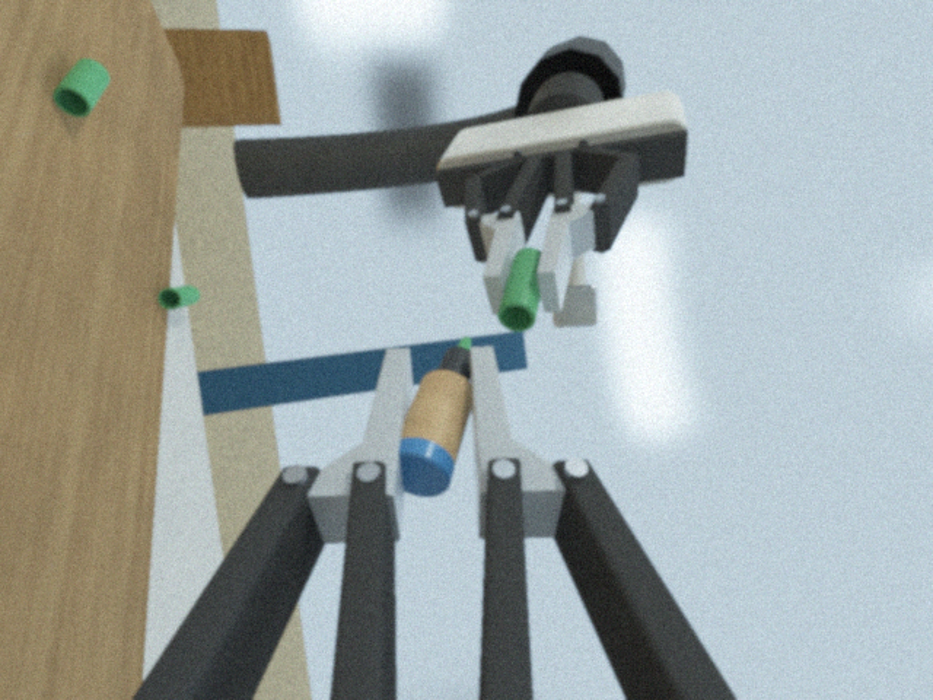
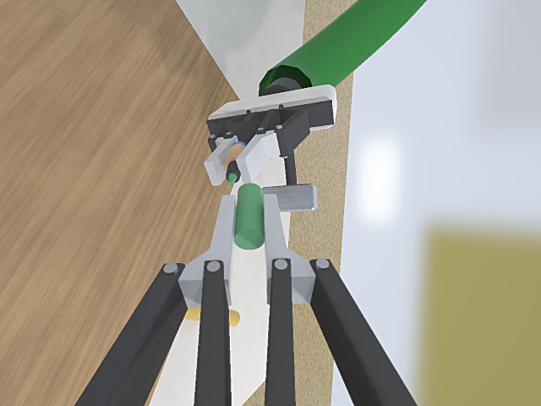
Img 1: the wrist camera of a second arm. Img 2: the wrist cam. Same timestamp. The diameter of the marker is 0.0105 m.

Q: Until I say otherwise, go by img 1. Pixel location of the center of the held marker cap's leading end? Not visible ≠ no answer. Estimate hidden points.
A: (516, 318)
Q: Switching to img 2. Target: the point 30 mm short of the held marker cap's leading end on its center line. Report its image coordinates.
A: (249, 231)
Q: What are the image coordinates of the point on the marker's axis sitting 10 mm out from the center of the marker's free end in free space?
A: (228, 192)
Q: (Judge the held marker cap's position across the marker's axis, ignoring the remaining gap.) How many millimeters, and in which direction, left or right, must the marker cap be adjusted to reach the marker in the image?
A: 12.0 mm, left
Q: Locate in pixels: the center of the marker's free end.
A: (230, 184)
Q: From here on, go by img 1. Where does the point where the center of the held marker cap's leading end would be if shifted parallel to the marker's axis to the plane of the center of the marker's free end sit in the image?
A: (508, 349)
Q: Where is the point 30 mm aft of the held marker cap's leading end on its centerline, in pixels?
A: (528, 269)
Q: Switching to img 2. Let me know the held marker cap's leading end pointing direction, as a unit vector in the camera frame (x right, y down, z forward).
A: [-0.04, -0.63, 0.77]
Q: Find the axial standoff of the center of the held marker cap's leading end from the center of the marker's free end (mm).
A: 18.3 mm
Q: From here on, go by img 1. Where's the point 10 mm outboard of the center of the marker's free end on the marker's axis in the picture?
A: (472, 322)
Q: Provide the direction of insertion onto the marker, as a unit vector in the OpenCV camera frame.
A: [-0.22, 0.60, -0.77]
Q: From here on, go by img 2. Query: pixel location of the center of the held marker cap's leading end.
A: (250, 192)
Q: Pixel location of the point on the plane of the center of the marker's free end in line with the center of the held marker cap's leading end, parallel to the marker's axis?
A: (252, 177)
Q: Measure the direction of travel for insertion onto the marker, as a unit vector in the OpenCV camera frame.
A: [0.00, -0.54, 0.84]
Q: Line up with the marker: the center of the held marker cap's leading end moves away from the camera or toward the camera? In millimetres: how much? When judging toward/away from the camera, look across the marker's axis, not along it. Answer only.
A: away, 7.4 mm
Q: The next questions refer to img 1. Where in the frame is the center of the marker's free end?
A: (466, 339)
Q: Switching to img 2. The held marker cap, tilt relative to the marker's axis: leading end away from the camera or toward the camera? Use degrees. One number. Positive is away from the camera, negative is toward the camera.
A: -6
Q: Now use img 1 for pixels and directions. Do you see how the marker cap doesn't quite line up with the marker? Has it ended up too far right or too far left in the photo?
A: It's ended up too far right.
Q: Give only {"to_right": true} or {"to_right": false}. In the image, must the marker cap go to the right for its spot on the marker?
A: {"to_right": false}
